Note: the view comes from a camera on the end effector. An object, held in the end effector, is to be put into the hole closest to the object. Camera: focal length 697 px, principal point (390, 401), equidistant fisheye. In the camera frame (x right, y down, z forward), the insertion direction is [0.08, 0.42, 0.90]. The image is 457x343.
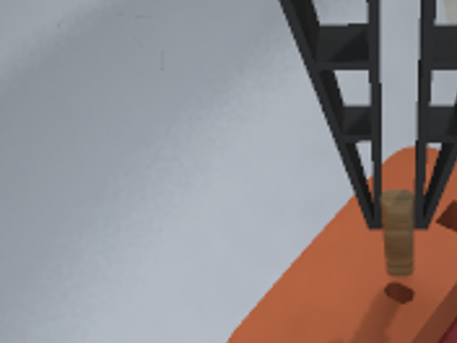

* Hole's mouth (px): (399, 292)
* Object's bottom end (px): (400, 269)
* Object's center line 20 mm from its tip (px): (398, 226)
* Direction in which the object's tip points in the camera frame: [0.03, 0.31, 0.95]
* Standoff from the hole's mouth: 0.0048 m
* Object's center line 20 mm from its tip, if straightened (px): (393, 218)
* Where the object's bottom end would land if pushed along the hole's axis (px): (401, 280)

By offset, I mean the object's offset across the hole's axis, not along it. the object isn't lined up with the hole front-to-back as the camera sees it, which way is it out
back, away from the camera

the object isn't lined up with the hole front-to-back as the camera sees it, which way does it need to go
forward, toward the camera

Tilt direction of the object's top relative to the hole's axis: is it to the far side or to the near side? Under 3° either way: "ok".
Near side

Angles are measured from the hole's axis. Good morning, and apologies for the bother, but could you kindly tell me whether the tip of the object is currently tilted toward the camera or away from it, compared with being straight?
Away

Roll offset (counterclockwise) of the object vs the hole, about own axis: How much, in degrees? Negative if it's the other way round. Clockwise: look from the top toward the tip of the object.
+35

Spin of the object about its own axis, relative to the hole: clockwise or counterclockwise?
Counterclockwise

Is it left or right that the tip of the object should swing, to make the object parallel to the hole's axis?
Right

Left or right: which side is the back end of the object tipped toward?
Right
